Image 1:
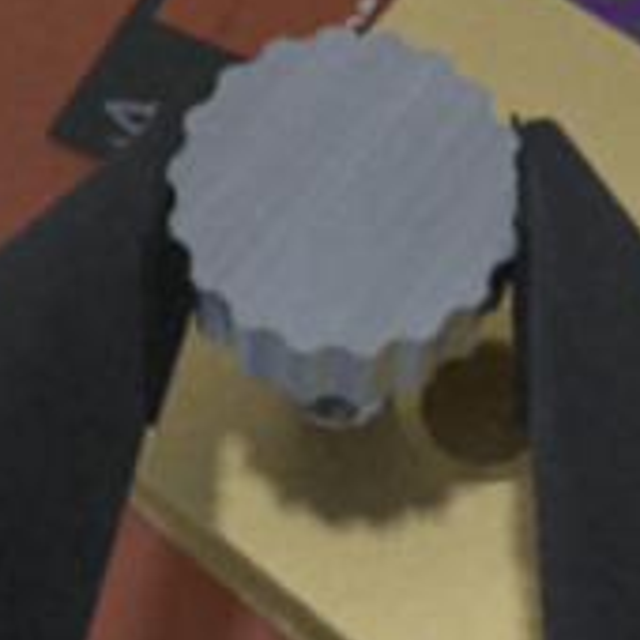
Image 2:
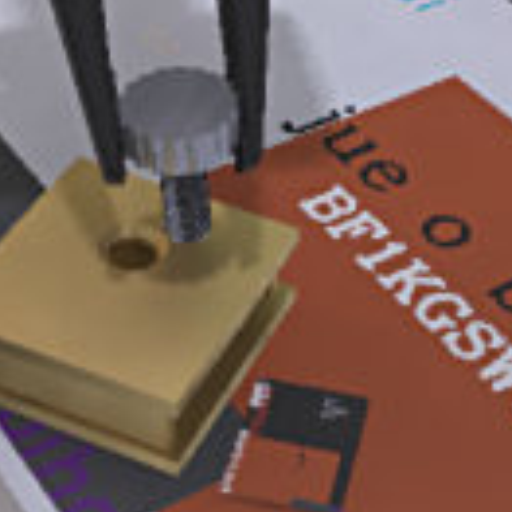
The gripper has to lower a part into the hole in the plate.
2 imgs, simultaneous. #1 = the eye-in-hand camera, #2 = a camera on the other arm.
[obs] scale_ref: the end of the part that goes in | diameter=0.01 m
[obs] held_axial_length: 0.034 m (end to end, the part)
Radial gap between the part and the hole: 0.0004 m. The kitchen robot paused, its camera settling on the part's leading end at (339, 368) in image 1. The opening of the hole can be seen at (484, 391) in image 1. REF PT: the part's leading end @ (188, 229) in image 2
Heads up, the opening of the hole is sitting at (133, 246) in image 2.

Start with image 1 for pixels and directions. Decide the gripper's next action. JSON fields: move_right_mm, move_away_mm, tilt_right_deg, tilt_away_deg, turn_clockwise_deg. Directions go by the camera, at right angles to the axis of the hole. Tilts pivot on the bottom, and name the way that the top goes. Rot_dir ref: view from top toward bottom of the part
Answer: {"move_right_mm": 11.8, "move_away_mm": -1.4, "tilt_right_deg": -4, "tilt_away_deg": -1, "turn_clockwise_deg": 0}
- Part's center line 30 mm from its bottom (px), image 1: (346, 204)
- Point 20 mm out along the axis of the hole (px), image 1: (487, 297)
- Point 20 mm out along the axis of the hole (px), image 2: (130, 173)
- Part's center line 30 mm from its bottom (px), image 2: (178, 117)
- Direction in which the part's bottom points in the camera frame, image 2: [0.03, 0.71, 0.70]
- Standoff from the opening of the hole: 4 mm
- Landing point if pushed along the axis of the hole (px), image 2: (188, 242)
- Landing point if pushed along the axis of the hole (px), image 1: (342, 385)
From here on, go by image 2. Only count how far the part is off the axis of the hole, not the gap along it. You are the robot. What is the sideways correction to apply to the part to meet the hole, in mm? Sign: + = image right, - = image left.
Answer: -12 mm
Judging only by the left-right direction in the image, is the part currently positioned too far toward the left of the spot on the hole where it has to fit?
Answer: No
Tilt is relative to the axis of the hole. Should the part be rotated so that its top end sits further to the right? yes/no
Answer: yes
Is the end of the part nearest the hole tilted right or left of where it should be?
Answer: right
